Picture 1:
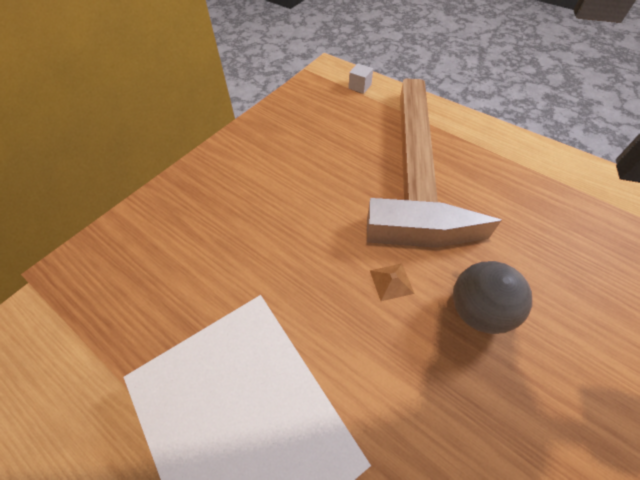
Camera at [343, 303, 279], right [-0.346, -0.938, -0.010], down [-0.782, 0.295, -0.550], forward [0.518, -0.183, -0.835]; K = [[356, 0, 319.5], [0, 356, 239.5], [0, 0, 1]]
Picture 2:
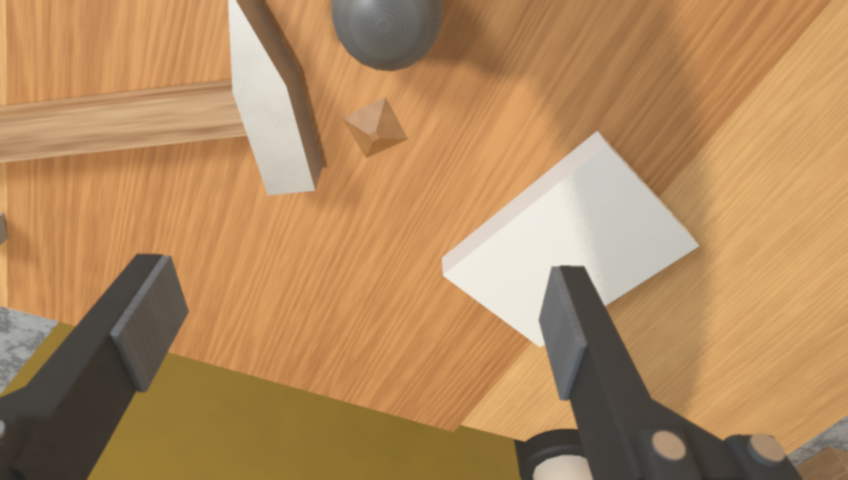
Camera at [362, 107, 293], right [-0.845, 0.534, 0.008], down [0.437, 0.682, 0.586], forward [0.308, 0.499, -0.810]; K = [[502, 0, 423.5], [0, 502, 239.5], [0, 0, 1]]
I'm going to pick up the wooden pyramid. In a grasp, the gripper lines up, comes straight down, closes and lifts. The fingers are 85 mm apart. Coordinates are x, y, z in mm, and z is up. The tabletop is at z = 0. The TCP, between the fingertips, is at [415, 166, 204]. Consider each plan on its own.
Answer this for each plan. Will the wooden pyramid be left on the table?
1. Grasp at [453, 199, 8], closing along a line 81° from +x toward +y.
Yes
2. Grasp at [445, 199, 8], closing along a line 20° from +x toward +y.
Yes
